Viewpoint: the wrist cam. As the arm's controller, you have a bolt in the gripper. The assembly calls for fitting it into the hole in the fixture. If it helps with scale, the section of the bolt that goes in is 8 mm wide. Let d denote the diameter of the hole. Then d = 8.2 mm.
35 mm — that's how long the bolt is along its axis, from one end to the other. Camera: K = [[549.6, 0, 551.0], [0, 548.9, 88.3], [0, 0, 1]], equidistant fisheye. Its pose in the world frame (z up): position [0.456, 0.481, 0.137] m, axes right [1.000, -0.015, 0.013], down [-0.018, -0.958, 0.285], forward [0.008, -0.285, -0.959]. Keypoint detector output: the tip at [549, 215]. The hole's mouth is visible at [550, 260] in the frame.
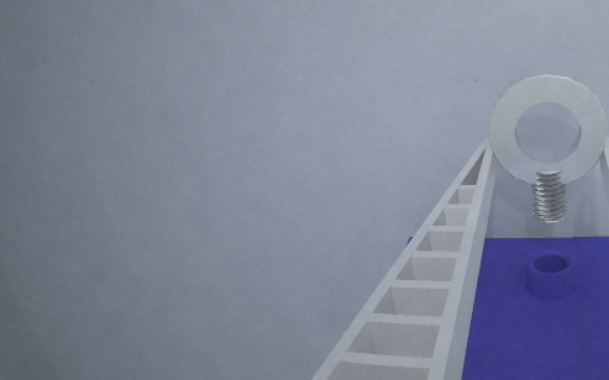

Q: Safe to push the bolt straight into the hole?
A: Yes. It's lined up and straight, so guide it straight in.

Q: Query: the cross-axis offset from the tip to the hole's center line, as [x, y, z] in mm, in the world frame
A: [0.0, 0.0, 0.0]

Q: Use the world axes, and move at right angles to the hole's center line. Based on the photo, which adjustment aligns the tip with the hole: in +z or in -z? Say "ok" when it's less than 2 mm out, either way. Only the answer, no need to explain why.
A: ok

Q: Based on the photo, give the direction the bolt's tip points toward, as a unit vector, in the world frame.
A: [0.00, -1.00, 0.00]

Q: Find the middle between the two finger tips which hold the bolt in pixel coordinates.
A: [548, 151]

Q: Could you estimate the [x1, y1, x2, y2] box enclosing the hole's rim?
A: [533, 251, 567, 270]

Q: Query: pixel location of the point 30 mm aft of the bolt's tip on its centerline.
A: [547, 93]

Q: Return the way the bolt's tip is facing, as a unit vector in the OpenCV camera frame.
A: [0.01, 0.96, 0.28]

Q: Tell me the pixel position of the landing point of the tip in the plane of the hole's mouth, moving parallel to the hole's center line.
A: [550, 260]

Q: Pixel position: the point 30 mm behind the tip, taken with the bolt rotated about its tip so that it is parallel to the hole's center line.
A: [547, 93]

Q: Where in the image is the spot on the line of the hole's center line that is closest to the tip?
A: [549, 215]
